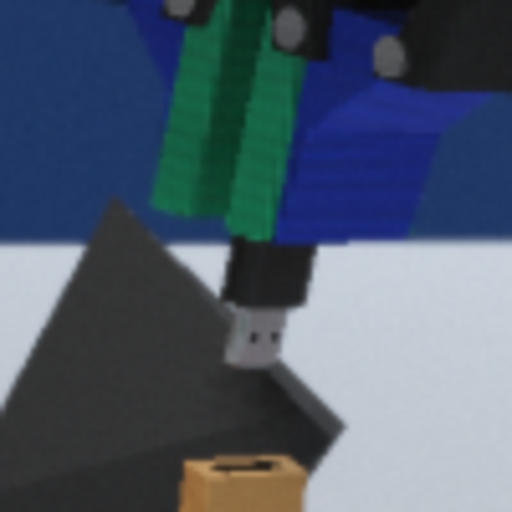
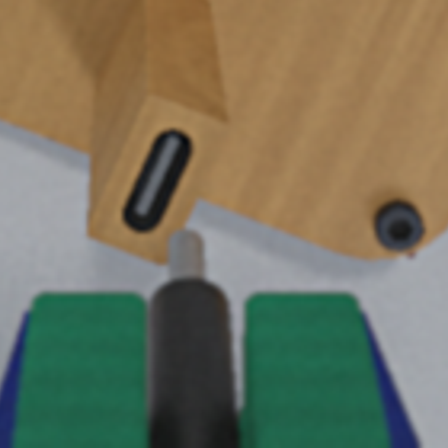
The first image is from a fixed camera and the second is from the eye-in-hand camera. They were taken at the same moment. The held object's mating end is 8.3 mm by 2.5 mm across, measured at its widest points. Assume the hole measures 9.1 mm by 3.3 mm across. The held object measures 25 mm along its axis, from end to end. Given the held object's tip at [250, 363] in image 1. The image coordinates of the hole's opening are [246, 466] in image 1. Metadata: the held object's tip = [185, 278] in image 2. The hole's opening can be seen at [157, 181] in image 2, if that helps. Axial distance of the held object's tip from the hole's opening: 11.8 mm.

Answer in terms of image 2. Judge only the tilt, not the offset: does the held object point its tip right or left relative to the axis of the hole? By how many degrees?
Right, 1.2°
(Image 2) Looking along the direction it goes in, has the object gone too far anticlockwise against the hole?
Yes
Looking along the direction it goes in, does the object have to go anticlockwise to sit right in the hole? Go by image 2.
No
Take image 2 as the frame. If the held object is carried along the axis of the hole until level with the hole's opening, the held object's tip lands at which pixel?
[179, 191]
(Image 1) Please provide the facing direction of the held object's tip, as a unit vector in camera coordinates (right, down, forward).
[-0.19, 0.98, -0.01]
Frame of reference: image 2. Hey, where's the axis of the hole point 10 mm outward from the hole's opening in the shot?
[160, 252]
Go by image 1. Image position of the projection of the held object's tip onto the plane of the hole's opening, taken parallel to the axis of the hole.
[240, 462]
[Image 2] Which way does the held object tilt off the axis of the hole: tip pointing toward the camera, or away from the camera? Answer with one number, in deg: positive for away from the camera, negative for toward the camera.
-7.2
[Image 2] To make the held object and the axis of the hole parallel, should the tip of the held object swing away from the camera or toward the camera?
Away
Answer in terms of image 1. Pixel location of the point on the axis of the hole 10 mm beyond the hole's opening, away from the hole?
[254, 382]
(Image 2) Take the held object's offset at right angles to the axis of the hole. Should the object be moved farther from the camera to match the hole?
No
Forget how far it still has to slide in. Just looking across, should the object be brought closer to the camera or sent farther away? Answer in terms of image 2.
closer
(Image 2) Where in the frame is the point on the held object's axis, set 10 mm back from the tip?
[190, 387]
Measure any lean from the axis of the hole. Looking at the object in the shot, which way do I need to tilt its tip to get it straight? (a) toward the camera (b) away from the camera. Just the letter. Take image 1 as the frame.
b
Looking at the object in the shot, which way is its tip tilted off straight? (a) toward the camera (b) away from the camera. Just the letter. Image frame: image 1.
a
